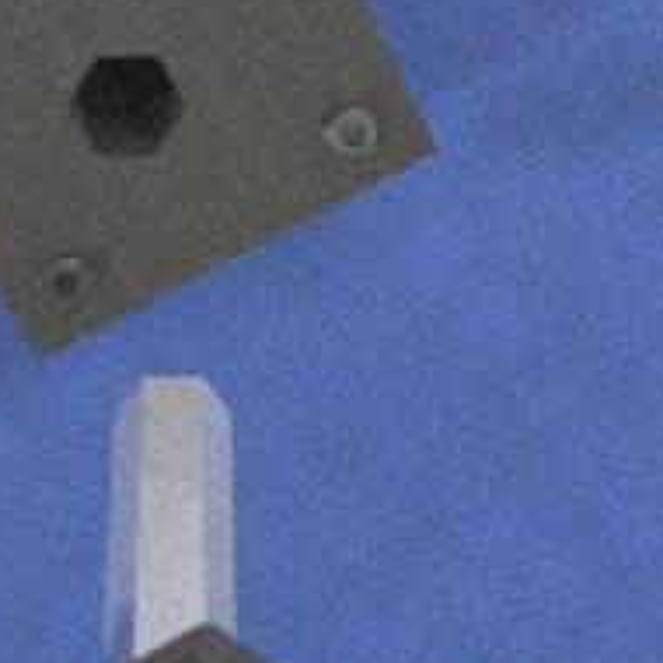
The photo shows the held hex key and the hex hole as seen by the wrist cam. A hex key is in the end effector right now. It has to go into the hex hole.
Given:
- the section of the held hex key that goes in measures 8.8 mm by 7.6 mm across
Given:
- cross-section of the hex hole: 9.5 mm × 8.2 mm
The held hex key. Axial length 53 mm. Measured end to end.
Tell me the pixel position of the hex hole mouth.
[126, 106]
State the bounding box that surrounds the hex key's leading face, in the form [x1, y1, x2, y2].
[126, 376, 219, 437]
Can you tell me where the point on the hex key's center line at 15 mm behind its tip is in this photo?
[170, 563]
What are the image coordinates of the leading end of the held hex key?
[172, 407]
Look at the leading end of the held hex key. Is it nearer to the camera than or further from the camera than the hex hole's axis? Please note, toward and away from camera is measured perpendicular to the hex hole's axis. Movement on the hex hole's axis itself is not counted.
Further
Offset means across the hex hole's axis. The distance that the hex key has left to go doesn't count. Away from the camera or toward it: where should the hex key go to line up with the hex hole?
Toward it
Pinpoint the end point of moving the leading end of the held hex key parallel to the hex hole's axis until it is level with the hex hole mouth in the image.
[157, 345]
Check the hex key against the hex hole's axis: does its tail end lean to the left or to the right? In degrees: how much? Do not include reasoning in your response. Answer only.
Left, 11°
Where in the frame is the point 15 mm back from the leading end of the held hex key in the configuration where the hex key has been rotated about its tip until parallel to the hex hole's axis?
[198, 508]
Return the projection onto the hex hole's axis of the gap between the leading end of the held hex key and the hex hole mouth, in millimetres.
11.1 mm
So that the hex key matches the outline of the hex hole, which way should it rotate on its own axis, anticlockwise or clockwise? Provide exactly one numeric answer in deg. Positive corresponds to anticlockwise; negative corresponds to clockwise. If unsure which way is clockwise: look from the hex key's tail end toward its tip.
-4
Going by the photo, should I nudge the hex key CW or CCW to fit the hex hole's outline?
Nudge it 4° CW.
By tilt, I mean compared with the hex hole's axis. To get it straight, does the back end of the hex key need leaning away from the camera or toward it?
Toward the camera
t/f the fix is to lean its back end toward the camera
true
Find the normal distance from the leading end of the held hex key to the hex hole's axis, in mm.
20.7 mm
